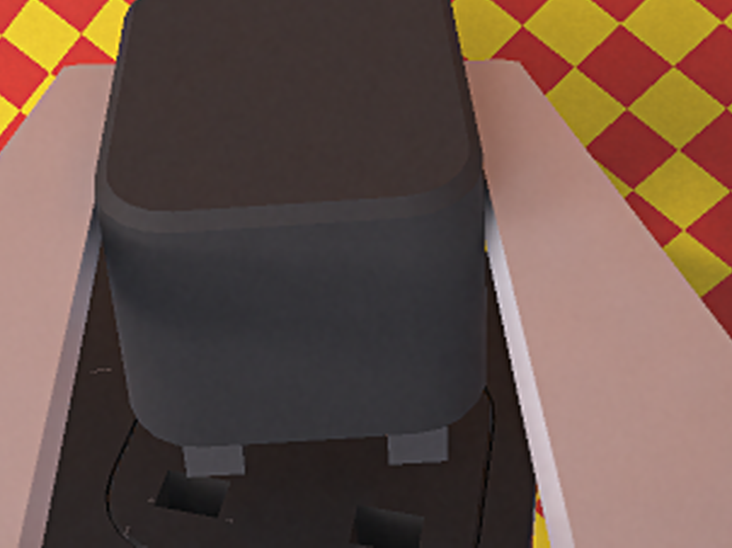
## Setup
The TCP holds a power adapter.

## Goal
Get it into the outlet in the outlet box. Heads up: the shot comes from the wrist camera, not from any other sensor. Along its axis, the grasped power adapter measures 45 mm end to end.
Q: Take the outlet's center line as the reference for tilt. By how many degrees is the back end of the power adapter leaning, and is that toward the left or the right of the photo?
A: 4°, toward the left.
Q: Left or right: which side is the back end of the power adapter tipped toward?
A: Left
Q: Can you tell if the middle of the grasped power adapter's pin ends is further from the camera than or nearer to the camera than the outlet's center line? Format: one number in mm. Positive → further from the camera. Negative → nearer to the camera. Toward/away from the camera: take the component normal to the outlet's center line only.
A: 2.2
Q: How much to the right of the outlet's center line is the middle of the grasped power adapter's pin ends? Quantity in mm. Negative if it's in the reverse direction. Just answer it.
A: 1.0
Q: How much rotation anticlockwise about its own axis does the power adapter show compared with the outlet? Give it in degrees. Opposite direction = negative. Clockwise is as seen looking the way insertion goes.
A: 14
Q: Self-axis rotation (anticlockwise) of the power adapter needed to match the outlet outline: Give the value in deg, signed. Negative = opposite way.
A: -14
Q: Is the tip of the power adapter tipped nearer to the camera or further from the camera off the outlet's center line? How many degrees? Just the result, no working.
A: further, 5°
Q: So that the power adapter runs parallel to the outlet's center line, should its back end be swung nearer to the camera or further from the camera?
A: further
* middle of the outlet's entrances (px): (307, 445)
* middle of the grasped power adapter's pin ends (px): (315, 387)
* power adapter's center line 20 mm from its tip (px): (303, 255)
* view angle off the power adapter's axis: 42°
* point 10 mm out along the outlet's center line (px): (306, 377)
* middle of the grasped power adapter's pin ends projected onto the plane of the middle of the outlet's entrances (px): (315, 430)
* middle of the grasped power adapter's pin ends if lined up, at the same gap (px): (306, 401)
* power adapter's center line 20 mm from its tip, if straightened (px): (314, 244)
